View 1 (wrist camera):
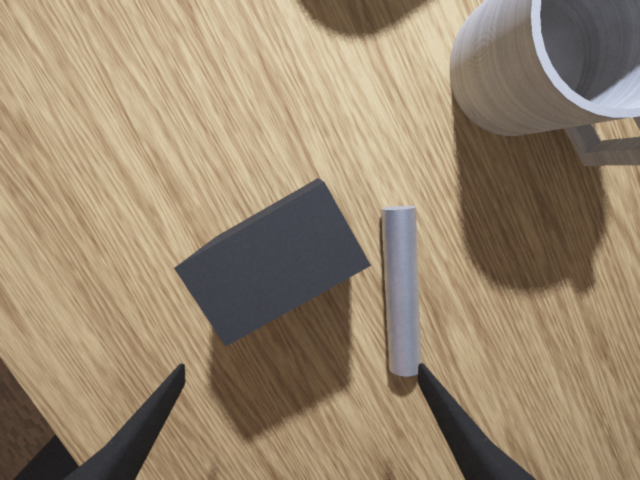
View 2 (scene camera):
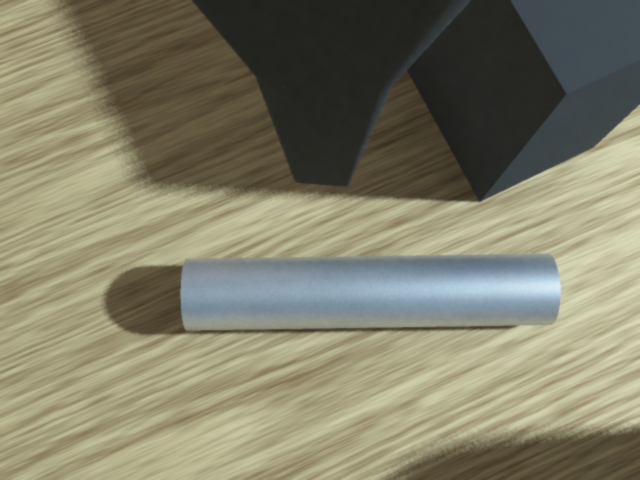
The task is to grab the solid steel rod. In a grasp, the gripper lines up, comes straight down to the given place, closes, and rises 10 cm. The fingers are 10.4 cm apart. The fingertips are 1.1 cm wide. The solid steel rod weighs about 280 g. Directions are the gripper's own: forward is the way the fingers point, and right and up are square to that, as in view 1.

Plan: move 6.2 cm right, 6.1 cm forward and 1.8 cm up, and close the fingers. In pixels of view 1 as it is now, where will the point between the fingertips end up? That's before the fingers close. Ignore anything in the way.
(407, 292)

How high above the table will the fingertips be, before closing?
2.5 cm

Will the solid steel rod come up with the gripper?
No.

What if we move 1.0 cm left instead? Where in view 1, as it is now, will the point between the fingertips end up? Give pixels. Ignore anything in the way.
(281, 372)

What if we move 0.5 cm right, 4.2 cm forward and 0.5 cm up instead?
(313, 326)

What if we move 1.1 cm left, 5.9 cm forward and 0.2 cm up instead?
(285, 319)

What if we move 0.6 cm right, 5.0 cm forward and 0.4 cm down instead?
(312, 335)
